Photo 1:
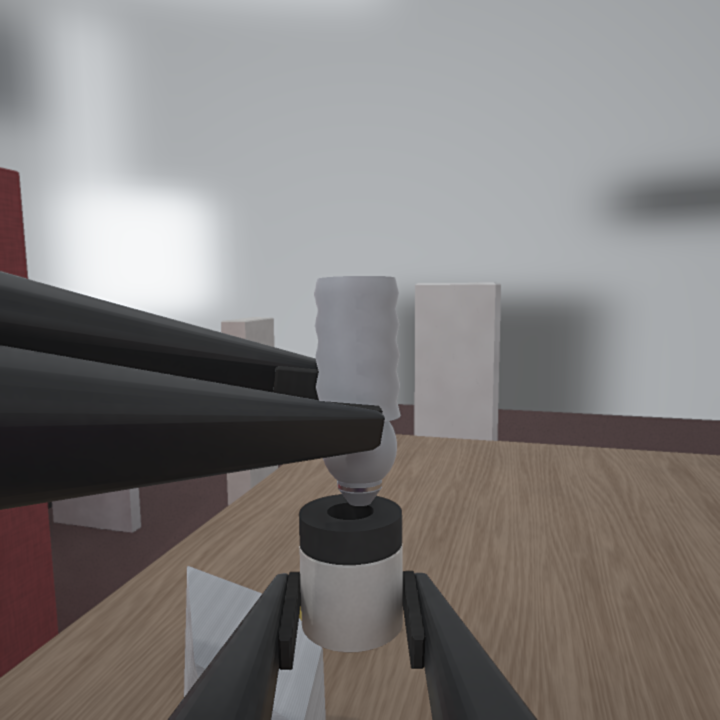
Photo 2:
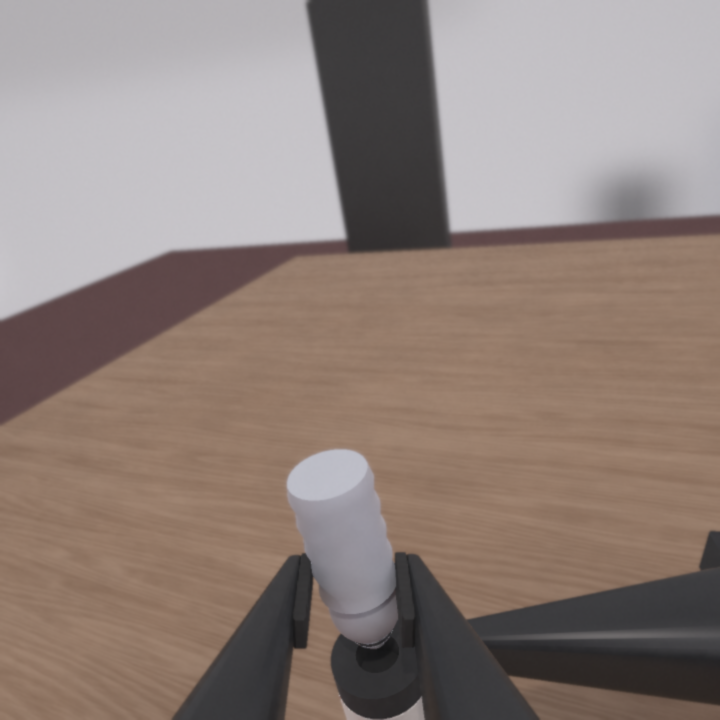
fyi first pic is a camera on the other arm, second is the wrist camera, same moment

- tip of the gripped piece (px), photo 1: (360, 502)
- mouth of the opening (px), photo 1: (350, 510)
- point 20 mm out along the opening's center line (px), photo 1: (348, 413)
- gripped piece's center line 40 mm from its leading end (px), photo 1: (356, 304)
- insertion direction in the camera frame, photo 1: [0.01, 0.99, 0.10]
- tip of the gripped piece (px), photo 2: (375, 639)
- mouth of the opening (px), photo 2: (377, 652)
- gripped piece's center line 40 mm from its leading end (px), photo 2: (333, 495)
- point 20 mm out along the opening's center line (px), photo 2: (359, 585)
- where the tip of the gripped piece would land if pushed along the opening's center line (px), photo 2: (376, 644)
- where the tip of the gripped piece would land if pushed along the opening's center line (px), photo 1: (360, 510)

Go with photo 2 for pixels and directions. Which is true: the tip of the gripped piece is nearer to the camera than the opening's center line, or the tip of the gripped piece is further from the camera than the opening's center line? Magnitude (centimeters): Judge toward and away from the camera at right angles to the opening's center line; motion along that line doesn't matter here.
further, 0.2 cm

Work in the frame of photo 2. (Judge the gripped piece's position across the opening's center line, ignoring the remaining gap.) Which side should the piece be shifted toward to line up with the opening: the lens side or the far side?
the lens side

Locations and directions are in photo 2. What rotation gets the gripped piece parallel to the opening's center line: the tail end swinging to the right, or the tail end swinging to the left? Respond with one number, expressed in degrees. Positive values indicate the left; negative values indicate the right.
-1.3

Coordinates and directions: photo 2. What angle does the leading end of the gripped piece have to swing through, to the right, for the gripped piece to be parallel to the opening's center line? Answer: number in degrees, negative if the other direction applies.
-1.3

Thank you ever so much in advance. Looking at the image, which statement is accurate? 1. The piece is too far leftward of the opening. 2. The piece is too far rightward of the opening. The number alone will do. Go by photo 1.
2

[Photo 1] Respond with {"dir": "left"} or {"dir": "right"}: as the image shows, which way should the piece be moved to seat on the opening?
{"dir": "left"}
